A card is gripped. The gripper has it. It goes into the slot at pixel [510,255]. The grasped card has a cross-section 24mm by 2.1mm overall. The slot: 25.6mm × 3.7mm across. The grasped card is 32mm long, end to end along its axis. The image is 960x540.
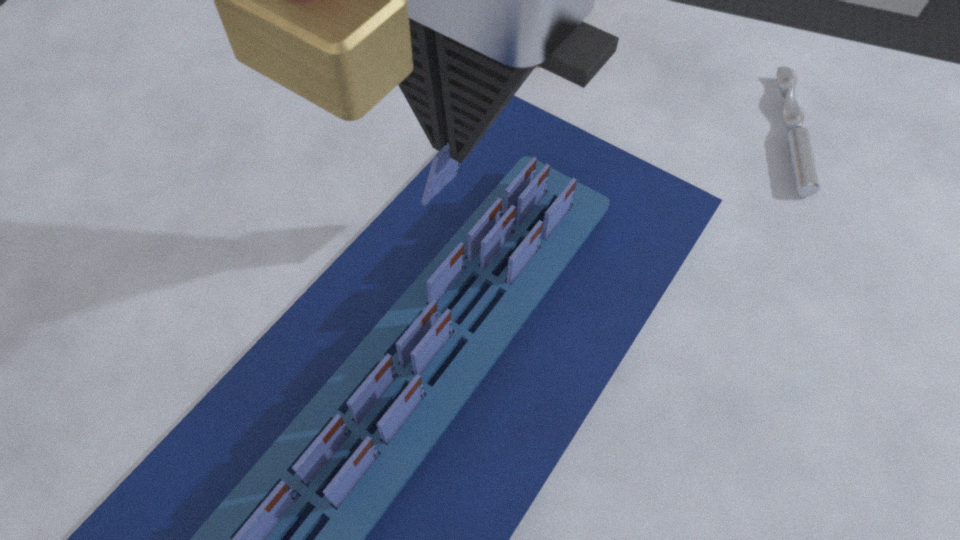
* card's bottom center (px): (438, 189)
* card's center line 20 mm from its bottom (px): (447, 160)
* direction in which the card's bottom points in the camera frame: [-0.24, 0.51, 0.83]
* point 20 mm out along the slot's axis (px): (512, 230)
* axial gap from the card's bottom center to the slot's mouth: 20 mm
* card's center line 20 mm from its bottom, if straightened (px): (437, 159)
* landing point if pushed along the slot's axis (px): (440, 215)
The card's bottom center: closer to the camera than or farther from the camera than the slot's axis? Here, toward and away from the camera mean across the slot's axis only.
farther
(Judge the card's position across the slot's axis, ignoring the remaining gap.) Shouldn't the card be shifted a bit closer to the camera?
Yes
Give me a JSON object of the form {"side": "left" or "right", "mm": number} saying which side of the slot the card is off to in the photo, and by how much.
{"side": "left", "mm": 33}
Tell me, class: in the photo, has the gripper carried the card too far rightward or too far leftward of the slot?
It has carried it too far leftward.
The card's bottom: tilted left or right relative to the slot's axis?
left
